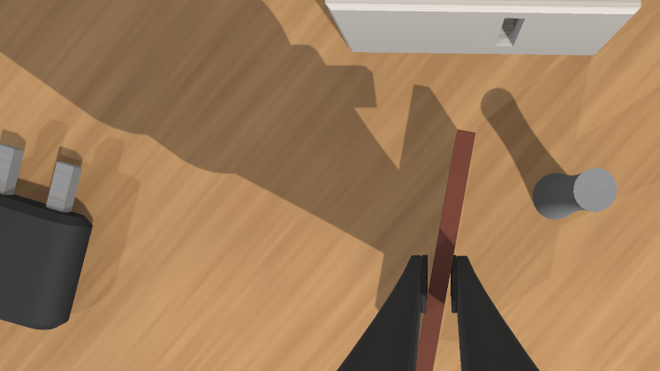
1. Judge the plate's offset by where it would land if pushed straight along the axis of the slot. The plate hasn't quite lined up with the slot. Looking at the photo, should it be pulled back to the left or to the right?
It should be pulled back to the right.
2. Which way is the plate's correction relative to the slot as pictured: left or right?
Right
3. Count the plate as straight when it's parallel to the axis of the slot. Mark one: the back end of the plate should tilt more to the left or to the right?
right
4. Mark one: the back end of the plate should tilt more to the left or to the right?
right
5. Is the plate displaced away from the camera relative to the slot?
Yes
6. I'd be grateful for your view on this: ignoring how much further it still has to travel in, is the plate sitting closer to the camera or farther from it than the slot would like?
farther
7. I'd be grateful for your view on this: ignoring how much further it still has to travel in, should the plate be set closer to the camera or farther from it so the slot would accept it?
closer
